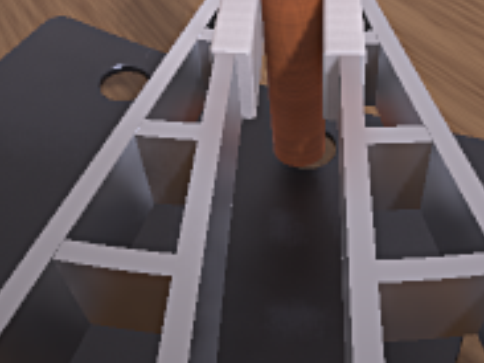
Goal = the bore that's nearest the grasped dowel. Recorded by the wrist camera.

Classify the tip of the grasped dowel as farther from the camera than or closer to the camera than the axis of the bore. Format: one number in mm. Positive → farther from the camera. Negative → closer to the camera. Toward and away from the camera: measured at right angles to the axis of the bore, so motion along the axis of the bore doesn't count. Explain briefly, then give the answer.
Bottom at [299, 150], bore at [307, 145]
Gap along the axis ≈ 4.7 mm
Pushed straight in, it lands at [300, 163]
Its miss has a component of 17.4 px closer to the camera
Scale that way ≈ 3.24 px/mm
Offset = 17.4 / 3.24 = 5.4 mm
=> -5.4
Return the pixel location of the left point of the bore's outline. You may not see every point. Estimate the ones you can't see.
[278, 145]
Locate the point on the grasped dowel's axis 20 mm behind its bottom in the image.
[296, 87]
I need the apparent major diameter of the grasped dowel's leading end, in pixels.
42
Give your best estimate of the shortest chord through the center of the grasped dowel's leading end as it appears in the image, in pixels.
30
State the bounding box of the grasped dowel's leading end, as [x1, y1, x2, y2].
[278, 135, 320, 166]
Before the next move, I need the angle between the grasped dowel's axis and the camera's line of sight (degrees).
41
